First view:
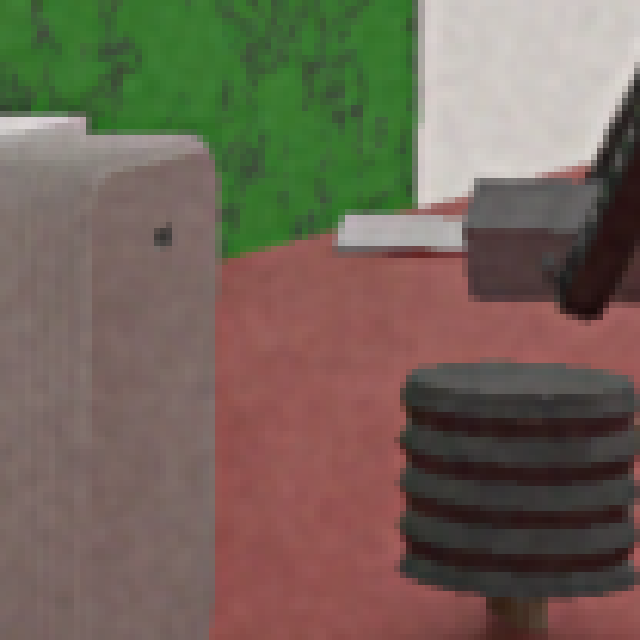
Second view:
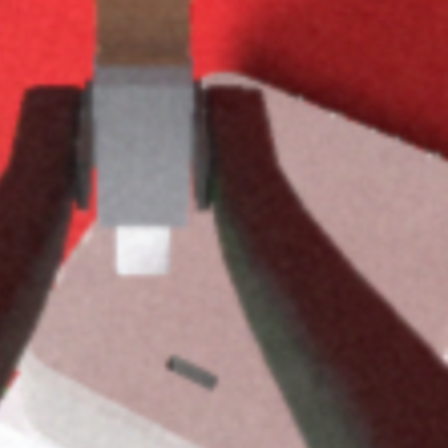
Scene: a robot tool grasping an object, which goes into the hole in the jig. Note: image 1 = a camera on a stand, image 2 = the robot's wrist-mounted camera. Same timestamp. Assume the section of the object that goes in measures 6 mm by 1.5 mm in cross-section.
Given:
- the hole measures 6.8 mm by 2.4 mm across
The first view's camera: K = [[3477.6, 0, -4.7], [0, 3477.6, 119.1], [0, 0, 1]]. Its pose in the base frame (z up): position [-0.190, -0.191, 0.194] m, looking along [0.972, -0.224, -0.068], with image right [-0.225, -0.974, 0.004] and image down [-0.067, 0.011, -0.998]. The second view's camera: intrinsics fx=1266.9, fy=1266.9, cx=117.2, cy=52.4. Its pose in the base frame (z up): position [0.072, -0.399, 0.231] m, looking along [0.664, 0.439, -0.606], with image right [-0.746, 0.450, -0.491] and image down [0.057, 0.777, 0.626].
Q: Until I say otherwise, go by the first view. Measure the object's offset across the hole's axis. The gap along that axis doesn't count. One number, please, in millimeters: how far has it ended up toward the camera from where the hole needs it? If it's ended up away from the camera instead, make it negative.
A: -7.5 mm
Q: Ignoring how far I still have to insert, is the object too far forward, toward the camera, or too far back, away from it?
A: It's too far back.
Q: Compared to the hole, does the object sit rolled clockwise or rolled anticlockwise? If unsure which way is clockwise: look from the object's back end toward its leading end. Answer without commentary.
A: anticlockwise
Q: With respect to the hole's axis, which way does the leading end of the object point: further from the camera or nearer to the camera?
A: nearer
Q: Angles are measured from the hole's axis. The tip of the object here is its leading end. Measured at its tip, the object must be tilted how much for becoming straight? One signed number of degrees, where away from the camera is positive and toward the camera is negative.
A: +2°
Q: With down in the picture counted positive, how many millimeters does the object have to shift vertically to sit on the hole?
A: 1.1 mm
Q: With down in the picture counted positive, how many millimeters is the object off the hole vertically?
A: -1.1 mm
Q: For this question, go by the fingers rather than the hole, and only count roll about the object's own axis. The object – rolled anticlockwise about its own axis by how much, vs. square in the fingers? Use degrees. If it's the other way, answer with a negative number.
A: 0
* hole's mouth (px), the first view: (163, 237)
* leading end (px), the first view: (340, 234)
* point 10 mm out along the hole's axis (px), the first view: (252, 241)
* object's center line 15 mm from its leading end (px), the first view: (478, 238)
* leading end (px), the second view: (142, 268)
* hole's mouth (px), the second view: (192, 372)
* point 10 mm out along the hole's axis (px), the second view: (197, 330)
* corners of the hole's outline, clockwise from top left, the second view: (172, 353), (220, 377), (212, 392), (163, 367)
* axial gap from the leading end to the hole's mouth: 17.8 mm
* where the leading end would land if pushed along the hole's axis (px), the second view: (138, 347)
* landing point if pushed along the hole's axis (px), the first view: (183, 228)
